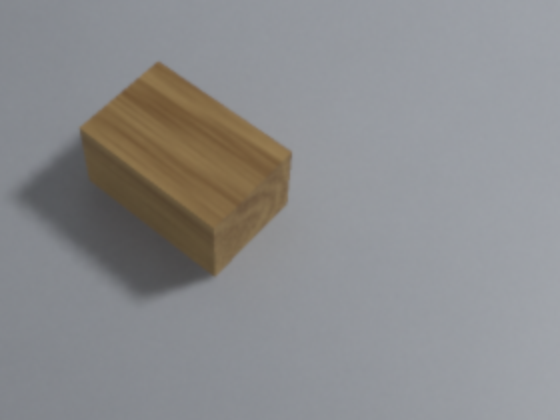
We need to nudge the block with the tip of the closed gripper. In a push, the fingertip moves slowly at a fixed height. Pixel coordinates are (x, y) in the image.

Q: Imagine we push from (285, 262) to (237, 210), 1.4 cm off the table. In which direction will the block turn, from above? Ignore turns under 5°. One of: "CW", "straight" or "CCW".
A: straight
